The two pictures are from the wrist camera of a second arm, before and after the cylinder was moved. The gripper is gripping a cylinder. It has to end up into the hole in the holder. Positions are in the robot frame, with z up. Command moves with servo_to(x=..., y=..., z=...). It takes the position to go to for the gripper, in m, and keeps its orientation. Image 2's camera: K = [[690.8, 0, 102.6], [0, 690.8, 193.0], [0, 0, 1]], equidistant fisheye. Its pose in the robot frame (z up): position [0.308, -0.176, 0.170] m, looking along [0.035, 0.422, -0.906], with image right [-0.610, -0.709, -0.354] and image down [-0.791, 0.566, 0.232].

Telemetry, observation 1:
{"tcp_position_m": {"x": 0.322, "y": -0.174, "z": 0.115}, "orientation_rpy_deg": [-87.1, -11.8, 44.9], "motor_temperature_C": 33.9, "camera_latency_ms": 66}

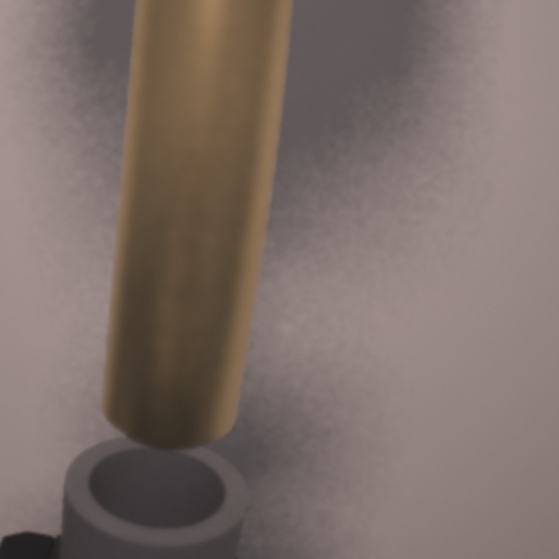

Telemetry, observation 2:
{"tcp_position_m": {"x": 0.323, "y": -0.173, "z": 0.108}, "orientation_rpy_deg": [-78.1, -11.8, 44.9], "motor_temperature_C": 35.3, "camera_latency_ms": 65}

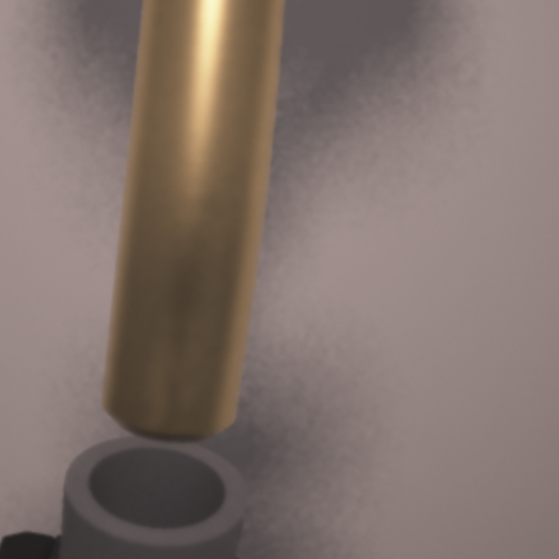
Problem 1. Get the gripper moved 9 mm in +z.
servo_to(x=0.323, y=-0.173, z=0.117)

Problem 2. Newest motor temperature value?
35.3 C
